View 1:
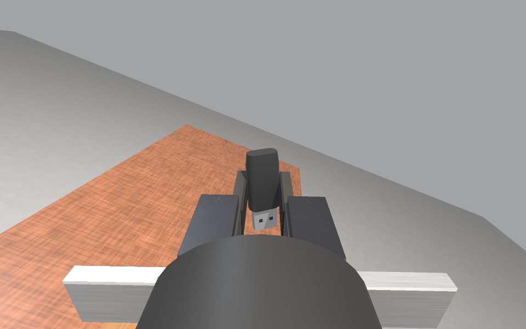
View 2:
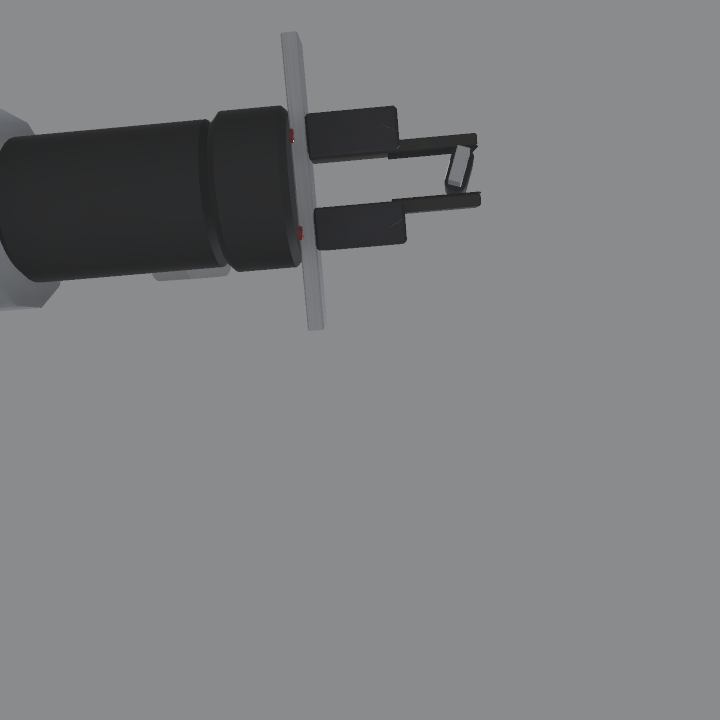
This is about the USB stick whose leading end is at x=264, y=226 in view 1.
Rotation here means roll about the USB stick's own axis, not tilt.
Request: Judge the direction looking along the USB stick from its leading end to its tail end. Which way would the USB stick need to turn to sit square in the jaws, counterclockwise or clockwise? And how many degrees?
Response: 19° counterclockwise
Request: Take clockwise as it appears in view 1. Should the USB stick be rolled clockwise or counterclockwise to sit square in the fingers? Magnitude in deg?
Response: 19° clockwise
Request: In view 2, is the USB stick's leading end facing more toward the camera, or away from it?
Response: toward
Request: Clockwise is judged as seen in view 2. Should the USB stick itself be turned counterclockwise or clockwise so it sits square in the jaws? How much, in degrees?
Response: 19° counterclockwise
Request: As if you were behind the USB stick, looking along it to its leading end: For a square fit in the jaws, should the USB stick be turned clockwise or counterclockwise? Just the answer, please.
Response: clockwise
